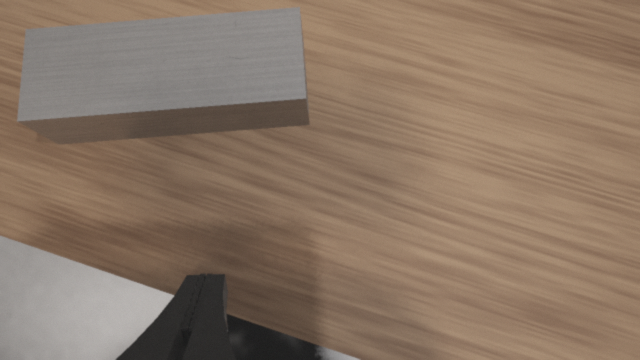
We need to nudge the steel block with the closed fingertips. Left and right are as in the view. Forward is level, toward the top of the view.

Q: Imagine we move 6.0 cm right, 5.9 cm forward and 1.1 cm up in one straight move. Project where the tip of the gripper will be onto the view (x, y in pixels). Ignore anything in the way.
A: (468, 20)

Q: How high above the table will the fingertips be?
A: 2.4 cm

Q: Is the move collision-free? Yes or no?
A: Yes
